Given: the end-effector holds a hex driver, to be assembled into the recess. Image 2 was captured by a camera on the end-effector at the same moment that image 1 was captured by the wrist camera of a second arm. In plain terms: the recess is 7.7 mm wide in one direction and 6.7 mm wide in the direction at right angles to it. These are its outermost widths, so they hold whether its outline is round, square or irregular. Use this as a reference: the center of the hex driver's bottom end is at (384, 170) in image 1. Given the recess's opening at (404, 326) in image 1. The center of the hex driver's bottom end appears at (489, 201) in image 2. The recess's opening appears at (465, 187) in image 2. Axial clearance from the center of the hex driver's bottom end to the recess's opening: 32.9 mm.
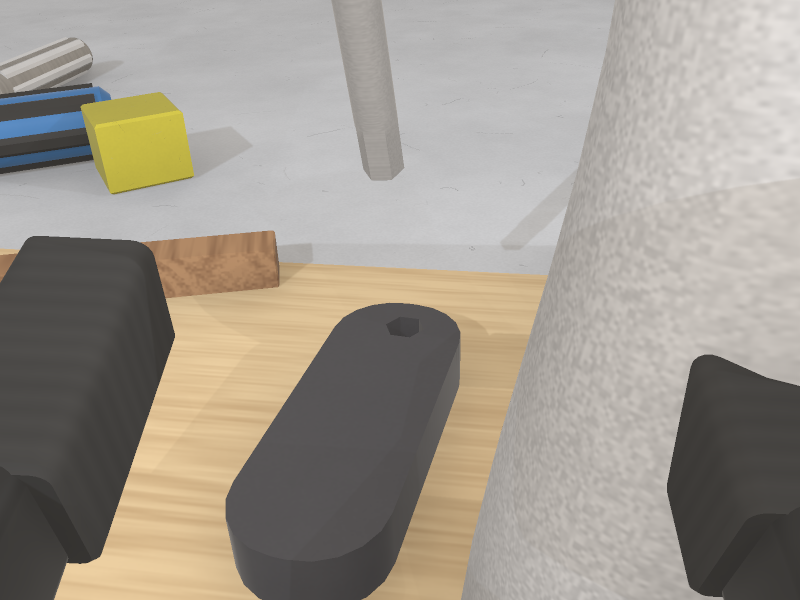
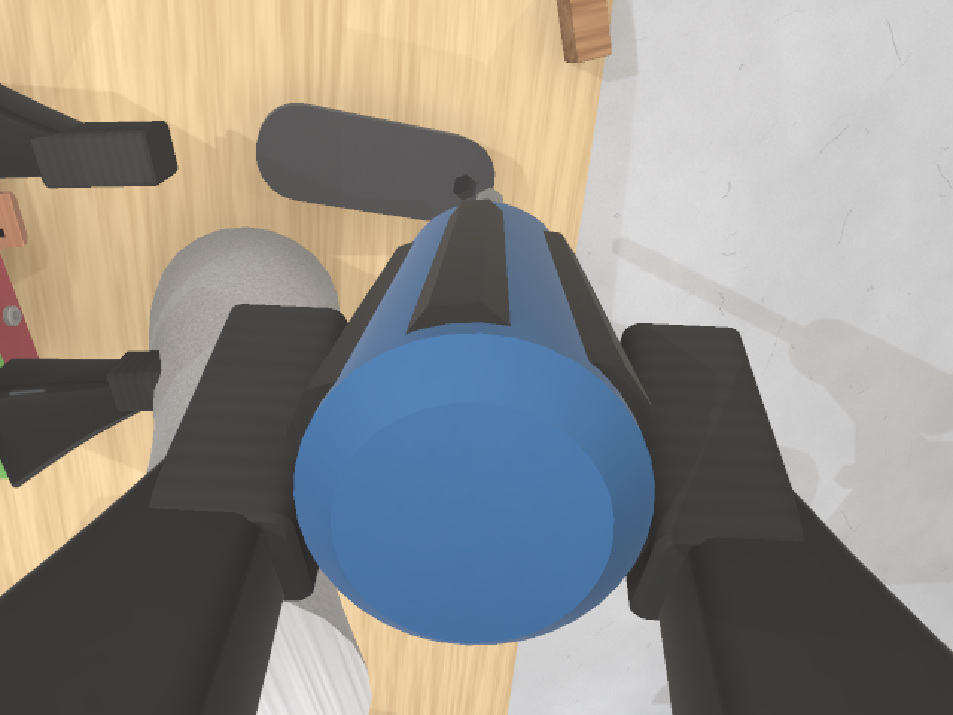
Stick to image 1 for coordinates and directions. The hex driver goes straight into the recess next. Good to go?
No. Swing the hex driver's rear end 5 degrees right and 16 degrees farther from the camera, pivoting on its leading end. Turn it 9 degrees clockwise, as seen from its rear end. Shift the hex driver 3 mm right and 2 mm farther from the camera. Then push it straight in.
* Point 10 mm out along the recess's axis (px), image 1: (403, 282)
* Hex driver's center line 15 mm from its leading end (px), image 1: (371, 93)
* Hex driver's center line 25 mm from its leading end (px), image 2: (488, 218)
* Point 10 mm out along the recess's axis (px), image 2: (473, 193)
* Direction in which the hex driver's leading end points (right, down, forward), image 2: [0.03, -0.35, 0.94]
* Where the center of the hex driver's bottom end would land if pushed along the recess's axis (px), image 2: (459, 178)
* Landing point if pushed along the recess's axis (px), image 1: (391, 331)
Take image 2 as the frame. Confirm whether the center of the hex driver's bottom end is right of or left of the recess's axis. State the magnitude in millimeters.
2 mm left
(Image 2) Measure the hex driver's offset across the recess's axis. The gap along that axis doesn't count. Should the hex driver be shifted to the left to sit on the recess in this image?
No
